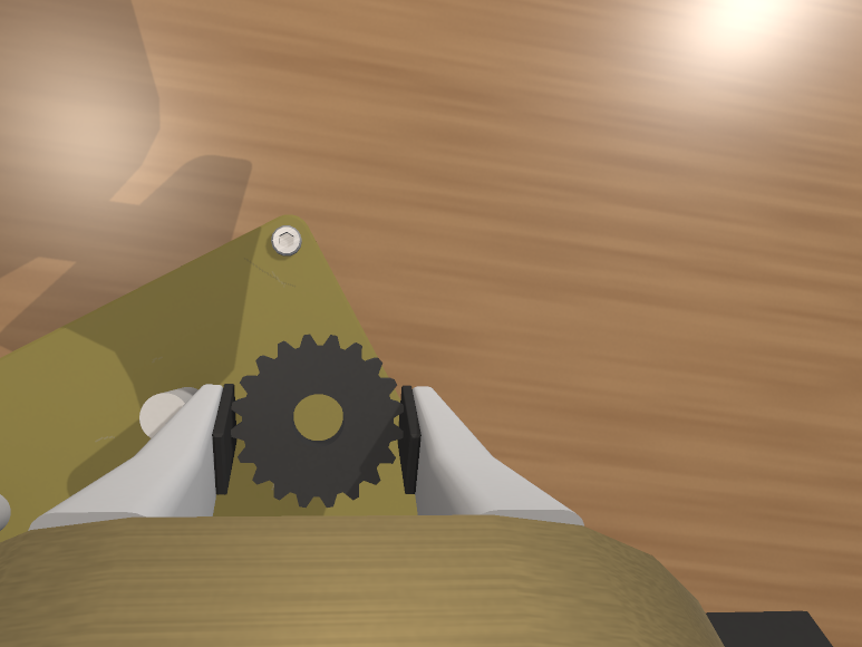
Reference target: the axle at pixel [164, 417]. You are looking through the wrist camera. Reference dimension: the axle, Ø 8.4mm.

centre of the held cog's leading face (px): (318, 416)
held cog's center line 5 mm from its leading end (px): (318, 418)
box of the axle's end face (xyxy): [139, 393, 188, 441]
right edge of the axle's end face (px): (188, 417)
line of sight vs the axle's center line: 13 deg
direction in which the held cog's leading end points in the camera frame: [-0.09, 0.05, 0.99]
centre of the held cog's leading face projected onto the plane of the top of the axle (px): (318, 416)
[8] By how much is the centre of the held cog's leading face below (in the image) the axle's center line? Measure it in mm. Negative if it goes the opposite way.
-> 0.0
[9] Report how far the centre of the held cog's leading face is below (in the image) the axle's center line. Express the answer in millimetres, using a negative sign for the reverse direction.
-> 0.0
